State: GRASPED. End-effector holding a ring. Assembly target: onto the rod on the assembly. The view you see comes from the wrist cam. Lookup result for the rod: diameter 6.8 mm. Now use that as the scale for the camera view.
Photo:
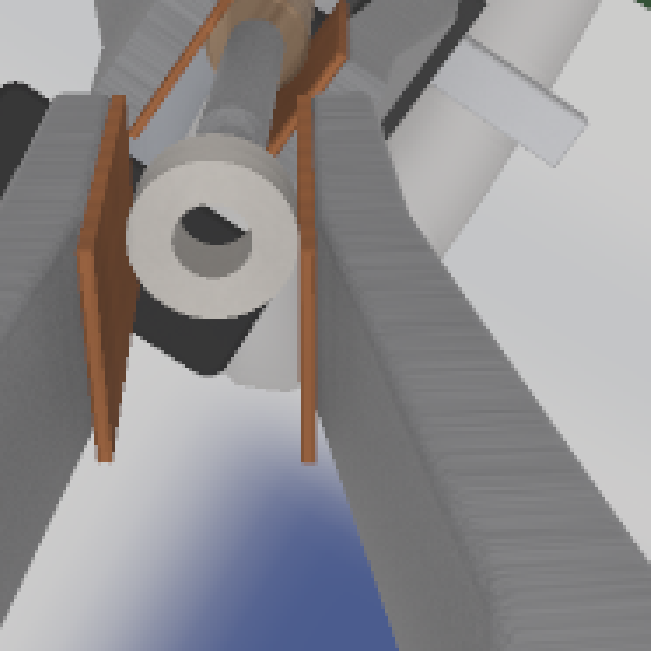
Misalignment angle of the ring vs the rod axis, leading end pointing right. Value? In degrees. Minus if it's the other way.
-3

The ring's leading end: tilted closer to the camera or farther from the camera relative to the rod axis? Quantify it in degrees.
closer, 1°

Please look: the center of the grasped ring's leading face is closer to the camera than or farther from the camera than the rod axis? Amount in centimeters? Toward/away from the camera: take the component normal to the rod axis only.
farther, 0.65 cm

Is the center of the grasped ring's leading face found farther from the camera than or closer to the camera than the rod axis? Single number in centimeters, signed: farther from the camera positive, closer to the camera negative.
0.65

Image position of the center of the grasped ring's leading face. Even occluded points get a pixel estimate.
(216, 209)

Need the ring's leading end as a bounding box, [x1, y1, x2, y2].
[135, 132, 298, 284]

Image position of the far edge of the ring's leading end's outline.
(197, 281)

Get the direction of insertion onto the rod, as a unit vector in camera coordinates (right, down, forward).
[0.03, -0.17, 0.98]

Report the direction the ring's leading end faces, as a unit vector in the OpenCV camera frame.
[-0.01, -0.20, 0.98]

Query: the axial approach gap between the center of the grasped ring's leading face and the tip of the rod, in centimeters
0.05 cm

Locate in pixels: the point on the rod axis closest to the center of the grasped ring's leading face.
(229, 146)

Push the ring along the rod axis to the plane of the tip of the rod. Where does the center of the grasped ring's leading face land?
(216, 208)
